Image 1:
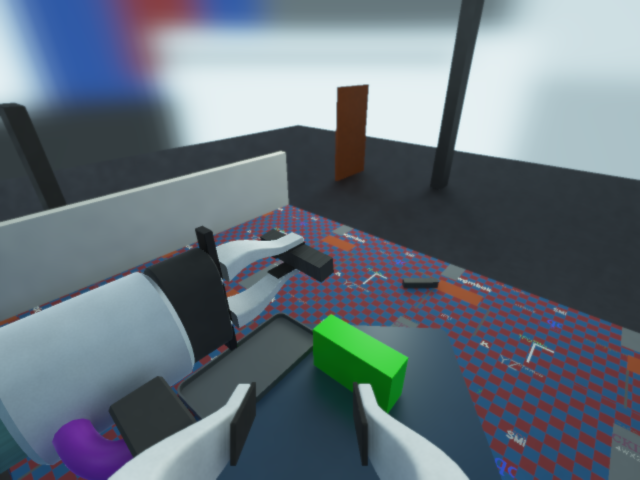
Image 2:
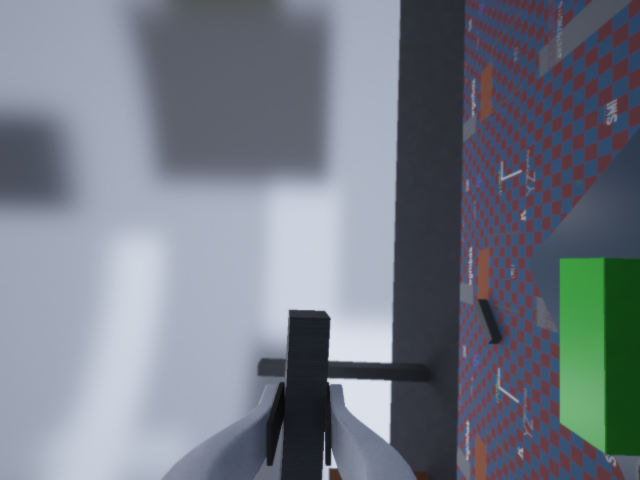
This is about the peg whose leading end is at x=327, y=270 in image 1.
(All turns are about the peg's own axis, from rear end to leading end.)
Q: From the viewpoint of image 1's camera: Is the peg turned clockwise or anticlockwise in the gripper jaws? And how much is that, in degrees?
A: Anticlockwise, 8°
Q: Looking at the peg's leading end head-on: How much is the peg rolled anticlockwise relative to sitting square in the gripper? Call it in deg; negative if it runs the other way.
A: 8
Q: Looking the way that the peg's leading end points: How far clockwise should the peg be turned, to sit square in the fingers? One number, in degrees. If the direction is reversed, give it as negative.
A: -8
